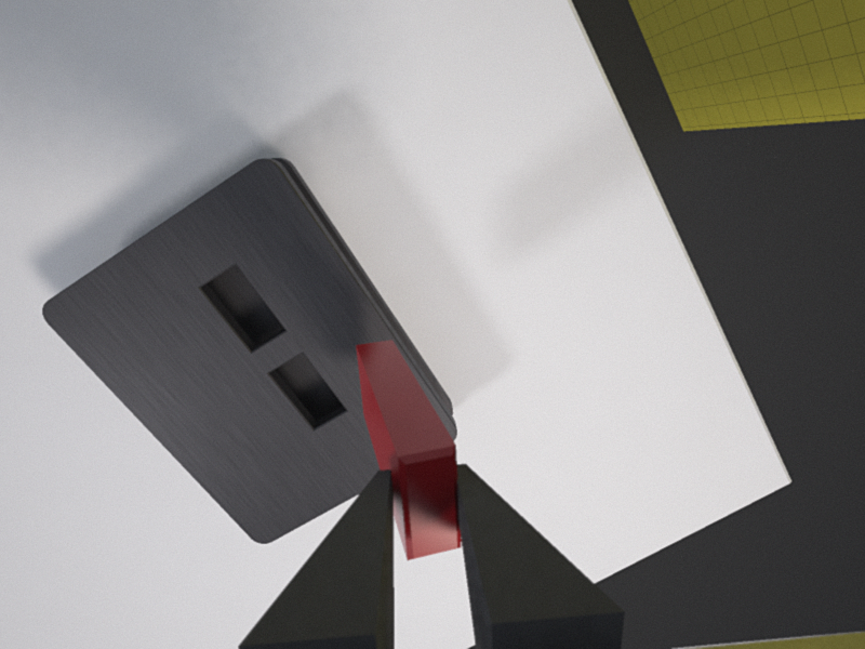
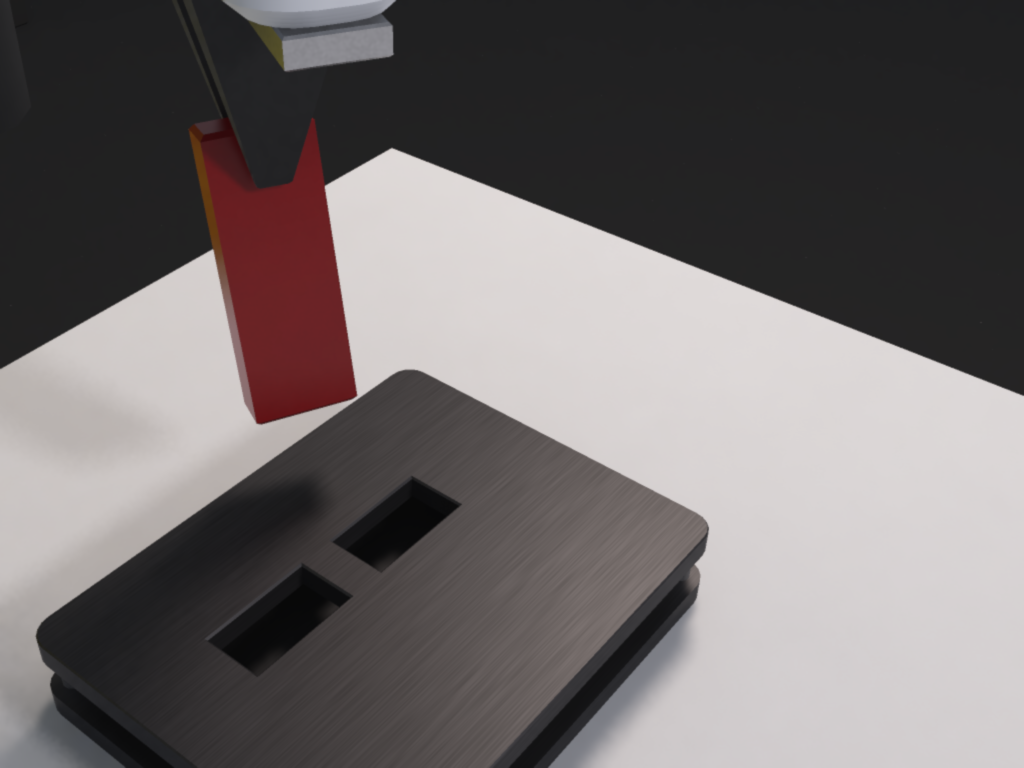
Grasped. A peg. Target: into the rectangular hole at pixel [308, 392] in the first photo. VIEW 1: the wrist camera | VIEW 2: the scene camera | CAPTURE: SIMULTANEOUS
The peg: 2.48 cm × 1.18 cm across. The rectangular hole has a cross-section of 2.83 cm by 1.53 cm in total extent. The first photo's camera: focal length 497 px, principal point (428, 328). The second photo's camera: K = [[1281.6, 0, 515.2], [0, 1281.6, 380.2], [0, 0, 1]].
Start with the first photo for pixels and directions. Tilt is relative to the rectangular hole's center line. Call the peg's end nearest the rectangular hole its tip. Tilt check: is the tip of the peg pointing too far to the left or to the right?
left
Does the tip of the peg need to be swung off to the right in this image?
Yes.
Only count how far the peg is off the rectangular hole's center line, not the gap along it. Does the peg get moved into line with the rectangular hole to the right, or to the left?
left
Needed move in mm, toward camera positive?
-22.0 mm
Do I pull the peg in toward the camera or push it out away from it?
Push it out away from the camera, 22.0 mm.
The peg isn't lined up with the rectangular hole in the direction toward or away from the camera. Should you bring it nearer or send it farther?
Farther
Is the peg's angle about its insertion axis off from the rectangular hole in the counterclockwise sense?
No.
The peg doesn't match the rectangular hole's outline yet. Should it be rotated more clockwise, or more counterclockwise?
It should be rotated more counterclockwise.
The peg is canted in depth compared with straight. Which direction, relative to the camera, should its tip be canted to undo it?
Toward the camera
